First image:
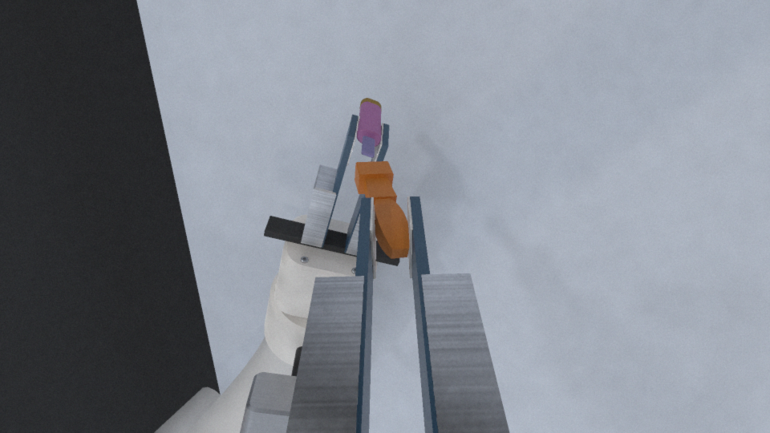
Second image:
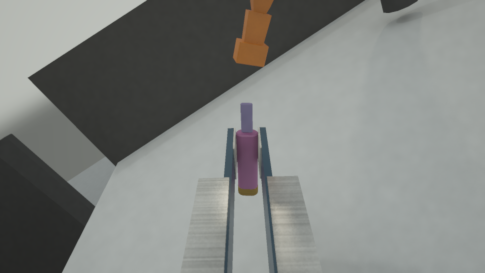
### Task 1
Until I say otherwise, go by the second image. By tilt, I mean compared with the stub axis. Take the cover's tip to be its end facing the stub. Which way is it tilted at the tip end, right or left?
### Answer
left
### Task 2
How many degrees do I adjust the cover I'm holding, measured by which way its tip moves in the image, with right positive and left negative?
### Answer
13°
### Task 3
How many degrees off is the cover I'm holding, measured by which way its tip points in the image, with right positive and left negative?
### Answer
-13°
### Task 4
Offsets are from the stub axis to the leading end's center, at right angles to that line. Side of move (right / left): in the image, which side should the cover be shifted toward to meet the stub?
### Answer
Left
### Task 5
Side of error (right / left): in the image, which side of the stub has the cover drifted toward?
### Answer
Right
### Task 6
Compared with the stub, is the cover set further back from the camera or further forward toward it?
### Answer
Further back
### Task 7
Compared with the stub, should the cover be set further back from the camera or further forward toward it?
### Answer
Further forward
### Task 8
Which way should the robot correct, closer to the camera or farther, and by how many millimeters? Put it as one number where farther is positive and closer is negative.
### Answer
-3.6 mm
